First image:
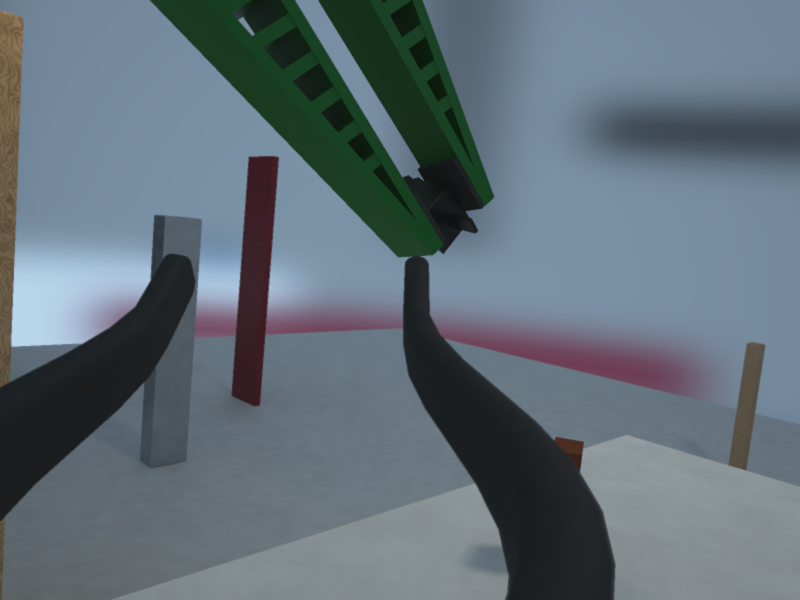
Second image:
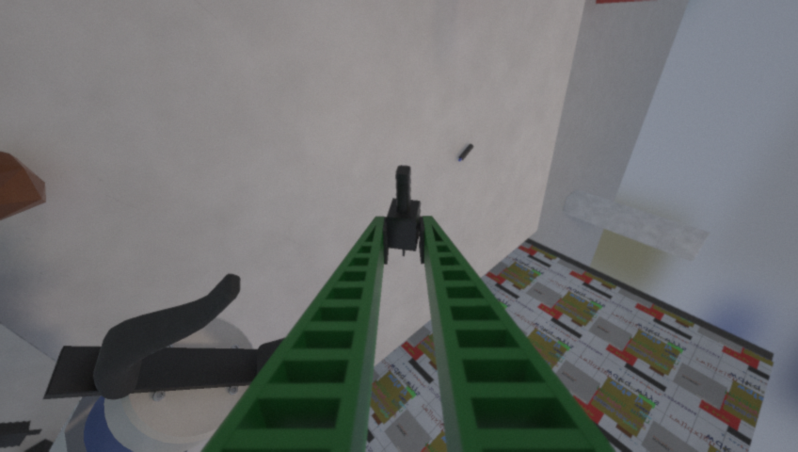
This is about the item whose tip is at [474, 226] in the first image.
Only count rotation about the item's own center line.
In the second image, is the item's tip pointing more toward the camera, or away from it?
away

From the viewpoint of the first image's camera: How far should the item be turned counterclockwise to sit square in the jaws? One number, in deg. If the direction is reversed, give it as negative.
-10

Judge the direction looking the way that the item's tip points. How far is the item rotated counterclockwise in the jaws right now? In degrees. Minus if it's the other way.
-10
